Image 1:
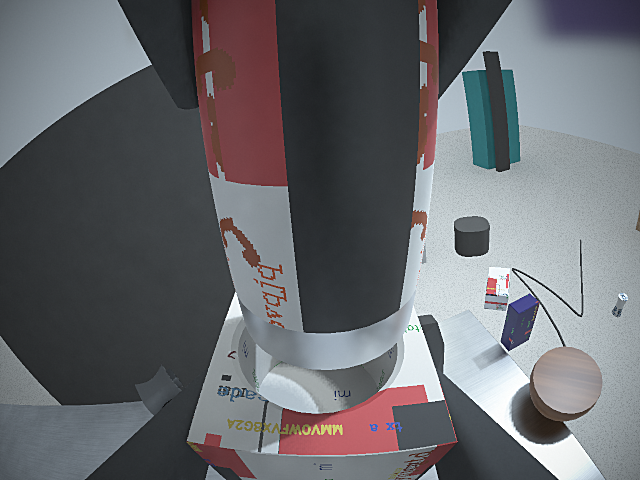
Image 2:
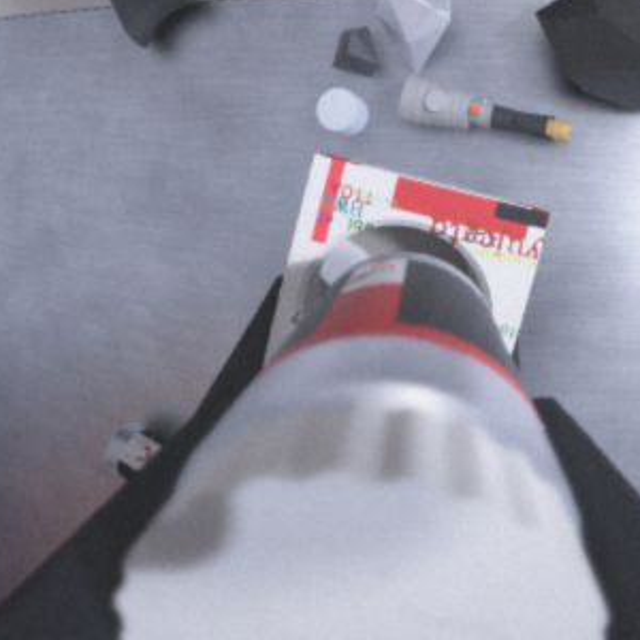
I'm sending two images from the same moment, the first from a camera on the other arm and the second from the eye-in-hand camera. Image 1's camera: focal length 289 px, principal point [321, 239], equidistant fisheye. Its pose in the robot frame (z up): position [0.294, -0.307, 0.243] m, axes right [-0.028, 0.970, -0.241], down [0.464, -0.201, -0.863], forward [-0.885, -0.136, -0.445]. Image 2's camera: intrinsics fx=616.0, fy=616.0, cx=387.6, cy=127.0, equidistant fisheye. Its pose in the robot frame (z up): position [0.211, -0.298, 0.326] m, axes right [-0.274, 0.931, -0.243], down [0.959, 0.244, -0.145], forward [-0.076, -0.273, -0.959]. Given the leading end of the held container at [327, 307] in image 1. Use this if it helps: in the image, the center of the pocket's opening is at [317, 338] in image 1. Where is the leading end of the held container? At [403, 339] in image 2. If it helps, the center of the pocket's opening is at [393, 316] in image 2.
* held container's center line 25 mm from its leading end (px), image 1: [323, 205]
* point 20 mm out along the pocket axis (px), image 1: [316, 277]
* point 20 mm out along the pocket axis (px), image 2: [393, 341]
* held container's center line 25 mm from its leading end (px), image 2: [397, 379]
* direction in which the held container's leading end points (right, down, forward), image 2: [0.06, 0.06, 1.00]
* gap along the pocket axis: 12.4 mm
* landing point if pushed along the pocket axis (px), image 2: [402, 324]
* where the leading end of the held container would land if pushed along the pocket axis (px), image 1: [326, 341]

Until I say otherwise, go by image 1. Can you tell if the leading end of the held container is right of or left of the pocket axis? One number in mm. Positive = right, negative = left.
2.4

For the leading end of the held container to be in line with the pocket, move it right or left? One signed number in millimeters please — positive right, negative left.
-2.4

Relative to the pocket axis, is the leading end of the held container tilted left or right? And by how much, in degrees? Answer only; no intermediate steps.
2° right

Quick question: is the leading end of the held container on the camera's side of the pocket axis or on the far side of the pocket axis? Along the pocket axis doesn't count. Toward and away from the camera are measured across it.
camera's side

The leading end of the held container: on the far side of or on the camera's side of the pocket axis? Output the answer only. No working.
camera's side

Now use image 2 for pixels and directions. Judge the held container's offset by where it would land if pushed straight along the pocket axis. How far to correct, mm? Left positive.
2.0 mm
